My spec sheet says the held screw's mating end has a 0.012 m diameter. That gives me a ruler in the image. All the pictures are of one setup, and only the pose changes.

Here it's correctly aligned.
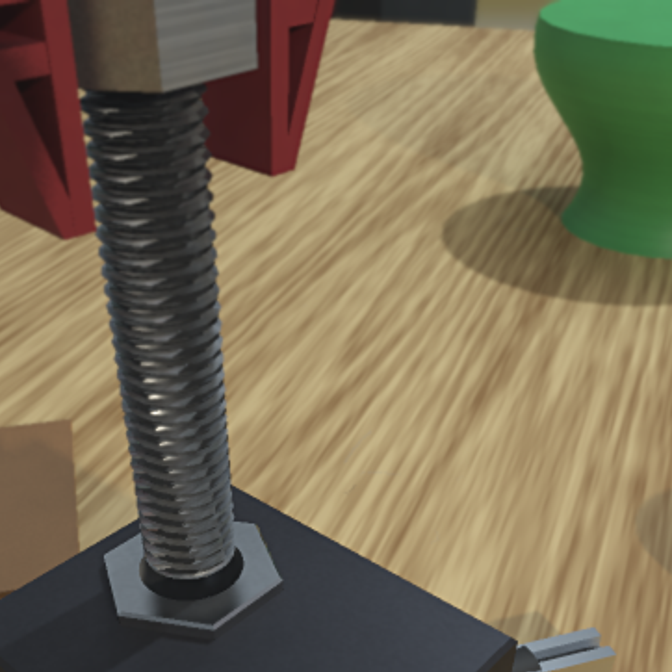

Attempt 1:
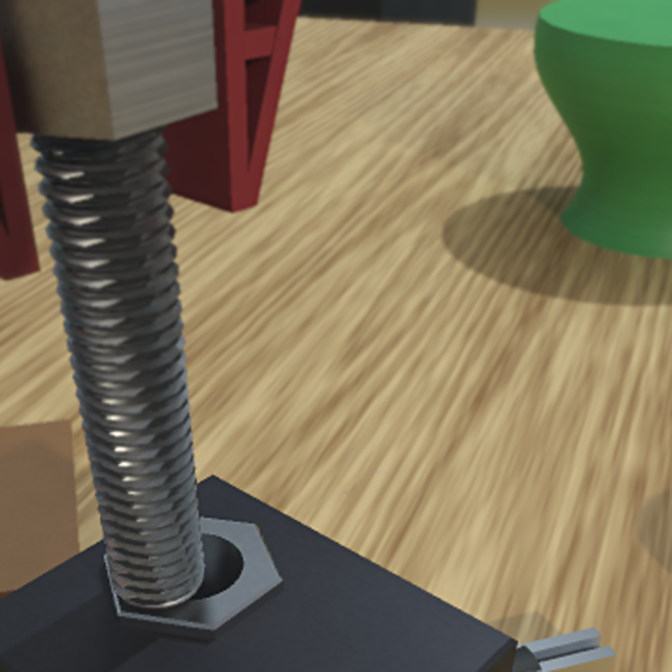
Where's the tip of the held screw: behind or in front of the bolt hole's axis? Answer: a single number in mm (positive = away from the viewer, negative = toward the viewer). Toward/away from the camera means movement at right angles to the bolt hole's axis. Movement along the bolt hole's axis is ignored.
-2.8
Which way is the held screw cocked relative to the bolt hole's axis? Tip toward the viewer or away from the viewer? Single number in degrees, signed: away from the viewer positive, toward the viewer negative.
3
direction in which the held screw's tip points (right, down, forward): [0.01, 0.74, 0.67]

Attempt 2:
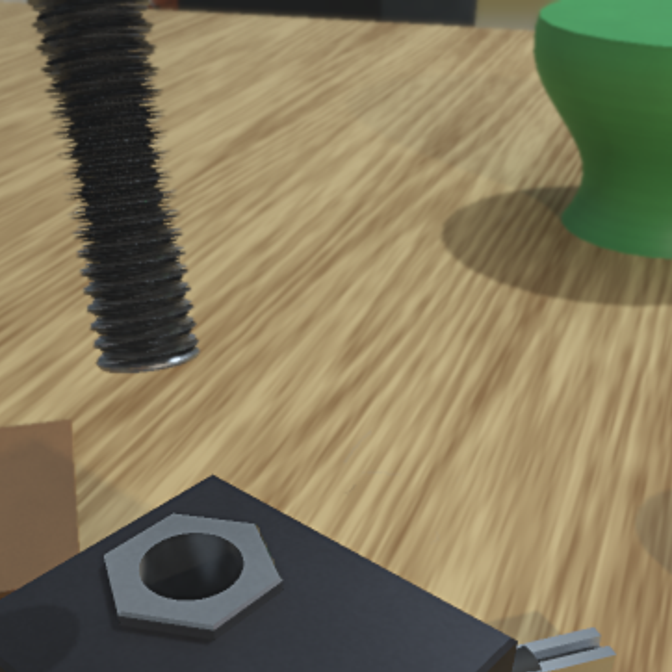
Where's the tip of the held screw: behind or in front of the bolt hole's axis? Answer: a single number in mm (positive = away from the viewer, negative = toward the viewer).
3.9
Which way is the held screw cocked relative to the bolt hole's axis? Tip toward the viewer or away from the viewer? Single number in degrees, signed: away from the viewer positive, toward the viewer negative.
-16
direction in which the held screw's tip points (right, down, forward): [0.11, 0.90, 0.41]

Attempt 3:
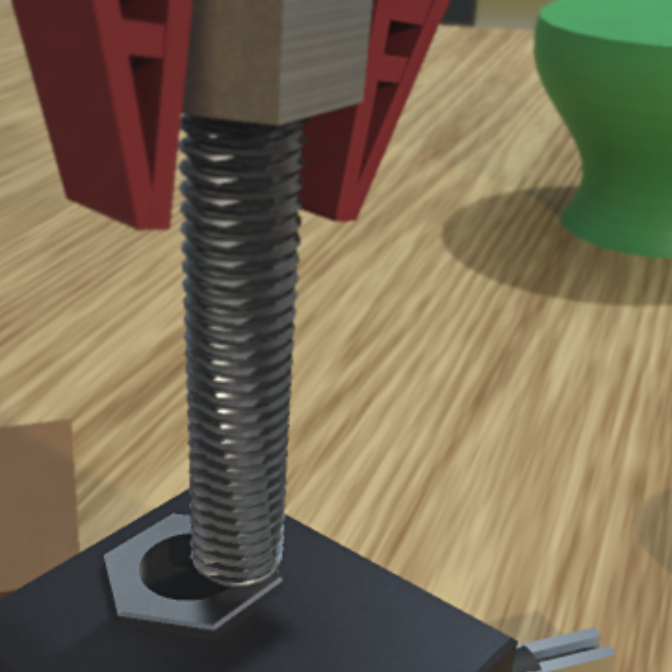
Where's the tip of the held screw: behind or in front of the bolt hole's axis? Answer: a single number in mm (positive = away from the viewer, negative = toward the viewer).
0.1
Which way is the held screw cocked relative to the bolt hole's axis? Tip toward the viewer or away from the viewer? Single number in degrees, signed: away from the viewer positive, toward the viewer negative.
2
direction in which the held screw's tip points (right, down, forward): [-0.04, 0.75, 0.66]

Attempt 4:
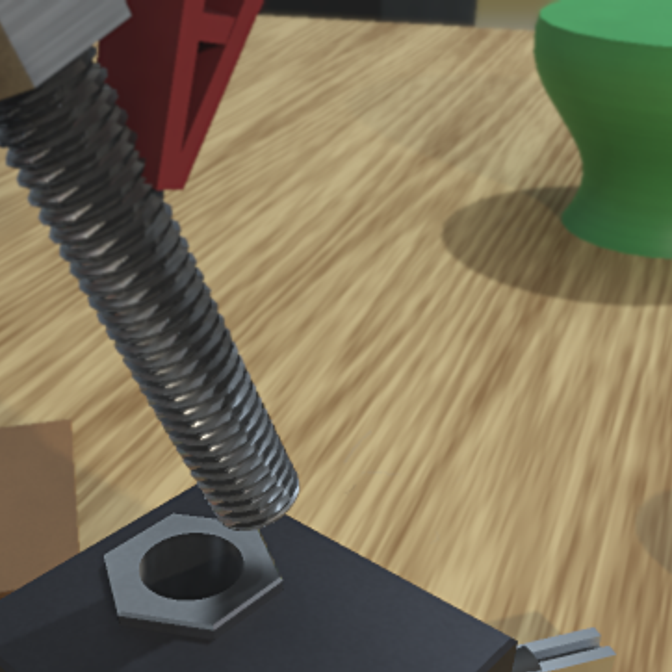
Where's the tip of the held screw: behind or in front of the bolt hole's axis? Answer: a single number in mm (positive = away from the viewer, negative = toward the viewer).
3.5
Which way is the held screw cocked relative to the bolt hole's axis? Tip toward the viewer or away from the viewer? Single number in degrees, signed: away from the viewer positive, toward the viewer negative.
6
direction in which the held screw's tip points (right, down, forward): [0.34, 0.63, 0.70]

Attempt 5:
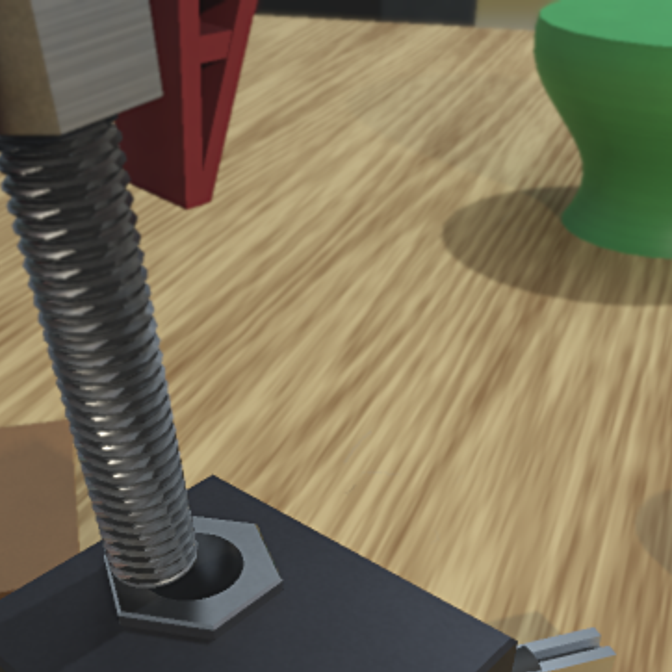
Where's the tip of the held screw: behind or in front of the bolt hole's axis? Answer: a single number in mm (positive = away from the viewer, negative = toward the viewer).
1.6
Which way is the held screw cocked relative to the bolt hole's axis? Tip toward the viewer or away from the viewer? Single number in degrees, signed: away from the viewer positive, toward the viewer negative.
3
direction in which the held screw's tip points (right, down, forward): [0.07, 0.73, 0.68]

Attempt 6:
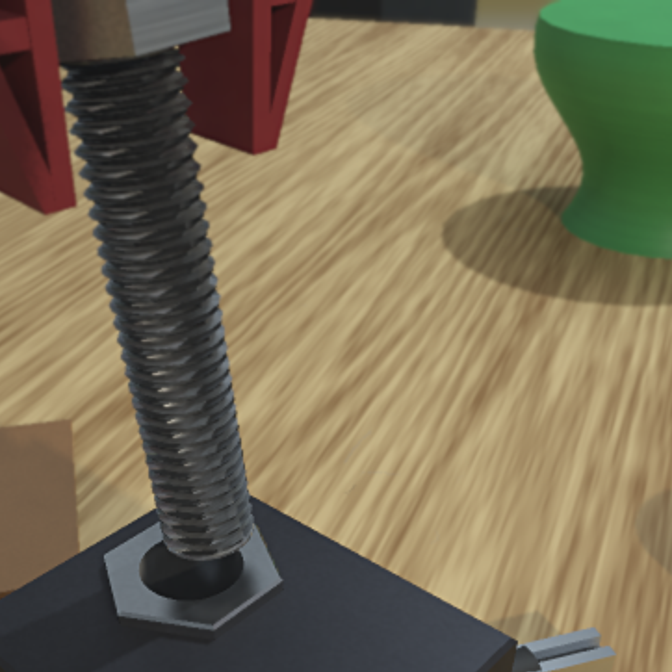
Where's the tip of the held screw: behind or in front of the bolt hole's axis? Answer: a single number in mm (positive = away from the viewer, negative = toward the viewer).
1.1
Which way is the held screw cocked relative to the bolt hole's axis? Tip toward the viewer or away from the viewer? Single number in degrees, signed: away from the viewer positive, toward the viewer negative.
-3
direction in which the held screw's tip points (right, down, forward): [0.10, 0.78, 0.61]

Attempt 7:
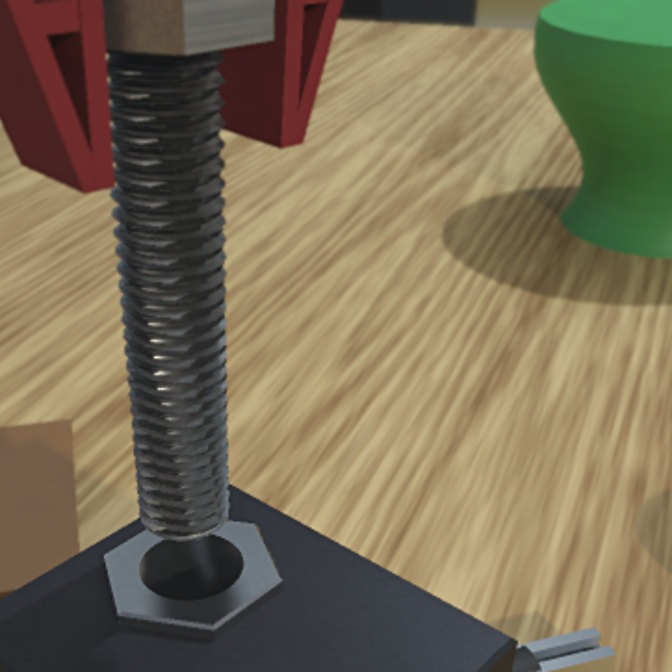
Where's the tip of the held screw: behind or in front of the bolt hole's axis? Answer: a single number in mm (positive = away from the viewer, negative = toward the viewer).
5.7
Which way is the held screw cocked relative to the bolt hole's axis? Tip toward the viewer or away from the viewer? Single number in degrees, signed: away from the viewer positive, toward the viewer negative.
0
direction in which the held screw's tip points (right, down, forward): [-0.03, 0.77, 0.63]
